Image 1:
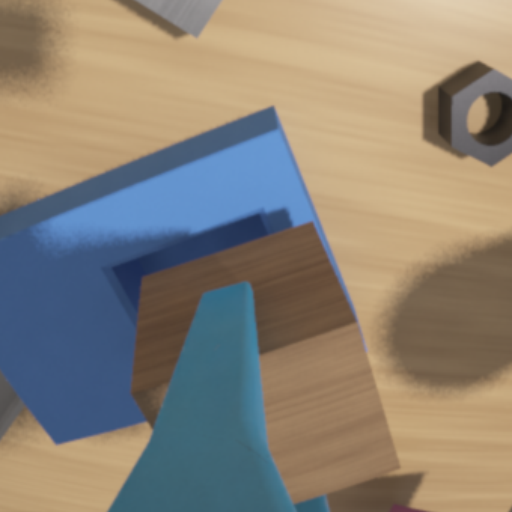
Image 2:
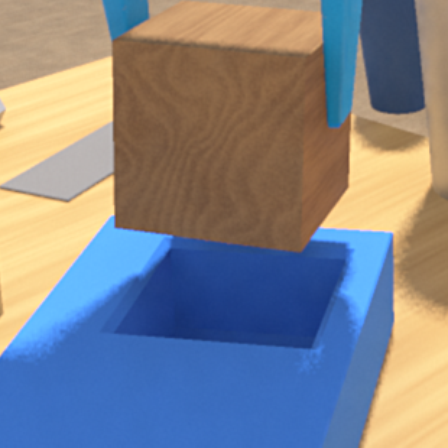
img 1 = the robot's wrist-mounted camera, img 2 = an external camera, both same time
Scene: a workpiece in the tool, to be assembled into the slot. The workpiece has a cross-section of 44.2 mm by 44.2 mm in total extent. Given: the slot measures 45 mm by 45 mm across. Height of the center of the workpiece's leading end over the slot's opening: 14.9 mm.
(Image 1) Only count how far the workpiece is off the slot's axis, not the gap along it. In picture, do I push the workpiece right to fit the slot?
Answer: No
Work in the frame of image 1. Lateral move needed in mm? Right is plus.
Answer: -10.7 mm
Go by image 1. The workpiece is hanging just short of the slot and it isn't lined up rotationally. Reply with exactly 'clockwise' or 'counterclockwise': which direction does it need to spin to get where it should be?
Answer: counterclockwise
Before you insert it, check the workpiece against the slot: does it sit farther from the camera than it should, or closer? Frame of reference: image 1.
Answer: Closer
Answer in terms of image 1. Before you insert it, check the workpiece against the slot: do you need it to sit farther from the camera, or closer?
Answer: Farther
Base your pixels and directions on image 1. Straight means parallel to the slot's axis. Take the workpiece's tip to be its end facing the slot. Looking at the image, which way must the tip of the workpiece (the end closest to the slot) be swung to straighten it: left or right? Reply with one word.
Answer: right
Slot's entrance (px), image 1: [215, 309]
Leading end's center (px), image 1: [254, 319]
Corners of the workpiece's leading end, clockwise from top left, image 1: [142, 276], [312, 220], [355, 354], [205, 402]
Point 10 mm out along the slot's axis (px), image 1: [214, 329]
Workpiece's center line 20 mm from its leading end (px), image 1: [263, 366]
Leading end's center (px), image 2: [236, 207]
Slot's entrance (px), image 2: [234, 288]
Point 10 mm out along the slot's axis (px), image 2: [232, 249]
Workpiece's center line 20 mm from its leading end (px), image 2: [237, 127]
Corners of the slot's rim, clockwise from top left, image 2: [169, 240], [345, 252], [309, 344], [110, 328]
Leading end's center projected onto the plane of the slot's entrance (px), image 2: [239, 263]
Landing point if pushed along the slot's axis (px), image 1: [253, 290]
